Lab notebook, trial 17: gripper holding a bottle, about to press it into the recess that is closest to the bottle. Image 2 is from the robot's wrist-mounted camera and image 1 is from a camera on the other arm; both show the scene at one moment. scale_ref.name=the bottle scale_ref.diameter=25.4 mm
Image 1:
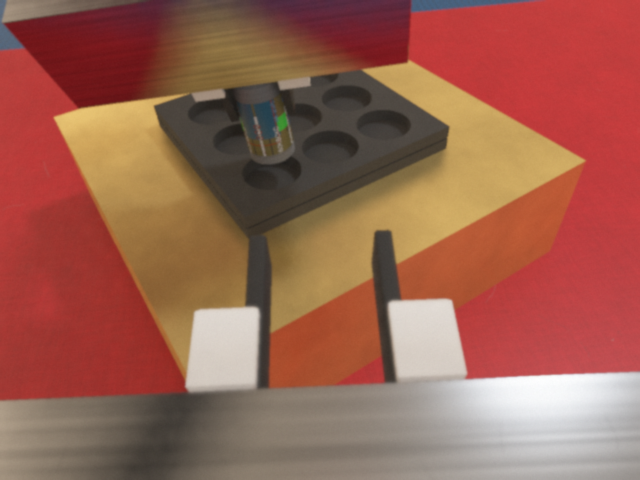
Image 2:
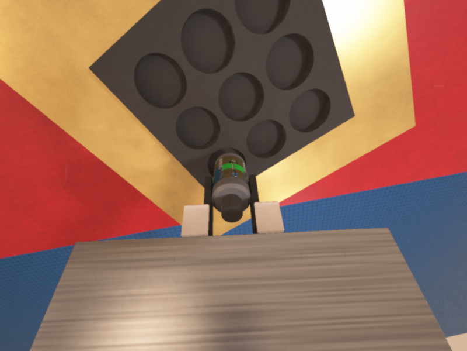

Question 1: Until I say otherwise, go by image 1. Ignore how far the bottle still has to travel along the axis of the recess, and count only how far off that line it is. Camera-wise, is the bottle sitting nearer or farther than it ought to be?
farther
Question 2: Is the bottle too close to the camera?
No.
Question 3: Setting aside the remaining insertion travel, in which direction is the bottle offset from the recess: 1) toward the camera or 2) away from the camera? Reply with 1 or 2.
2
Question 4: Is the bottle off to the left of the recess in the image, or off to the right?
It's off to the right.
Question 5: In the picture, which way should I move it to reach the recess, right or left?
left
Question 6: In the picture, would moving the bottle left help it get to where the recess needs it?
Yes
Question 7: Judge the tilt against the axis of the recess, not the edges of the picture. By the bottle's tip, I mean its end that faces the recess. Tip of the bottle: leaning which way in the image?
Right
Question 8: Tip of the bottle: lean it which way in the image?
Left
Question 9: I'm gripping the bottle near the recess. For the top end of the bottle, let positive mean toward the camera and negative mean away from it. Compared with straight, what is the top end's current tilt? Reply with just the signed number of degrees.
-2
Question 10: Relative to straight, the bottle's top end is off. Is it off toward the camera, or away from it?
away
